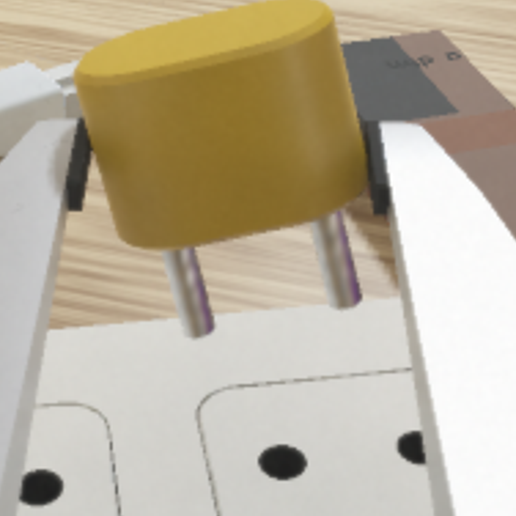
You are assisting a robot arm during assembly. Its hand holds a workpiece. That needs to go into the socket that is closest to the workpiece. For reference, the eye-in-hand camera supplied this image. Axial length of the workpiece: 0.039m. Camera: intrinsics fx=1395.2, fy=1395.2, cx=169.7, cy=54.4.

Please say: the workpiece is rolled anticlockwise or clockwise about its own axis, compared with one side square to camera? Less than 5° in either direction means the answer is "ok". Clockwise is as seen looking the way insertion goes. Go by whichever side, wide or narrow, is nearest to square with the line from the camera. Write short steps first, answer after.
Across its tip, its midline runs from (184, 336) to (362, 301)
Square to the camera, that would run from (184, 340) to (361, 296)
So it's rolled about 7° clockwise
Answer: Clockwise

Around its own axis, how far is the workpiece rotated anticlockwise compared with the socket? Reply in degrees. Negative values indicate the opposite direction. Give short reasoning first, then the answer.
Across its tip, its midline runs from (184, 336) to (362, 301)
Matched to the socket, that would run from (185, 343) to (360, 294)
So it's rolled about 10° clockwise
Answer: -10

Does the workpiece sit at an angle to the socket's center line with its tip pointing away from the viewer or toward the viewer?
Toward

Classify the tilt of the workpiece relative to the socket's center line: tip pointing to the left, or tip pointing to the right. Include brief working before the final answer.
Tip at (272, 318)
30 mm back along its center line: (216, 101)
If it were straight, that would be at (278, 116)
The difference has a component of 64.9 px to the left
At about 8.37 px/mm, that's 64.9 / 8.37 = 7.8 mm
Its rear end leans asin(7.8 / 30) = 15° that way, so its tip points to the right
Answer: Right
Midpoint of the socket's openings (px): (351, 454)
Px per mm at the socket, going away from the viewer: 5.3
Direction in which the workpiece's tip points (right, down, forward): [0.25, 0.93, 0.26]
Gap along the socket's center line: 23.1 mm
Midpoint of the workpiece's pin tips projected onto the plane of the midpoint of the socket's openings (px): (268, 453)
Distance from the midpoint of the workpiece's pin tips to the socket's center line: 11.2 mm
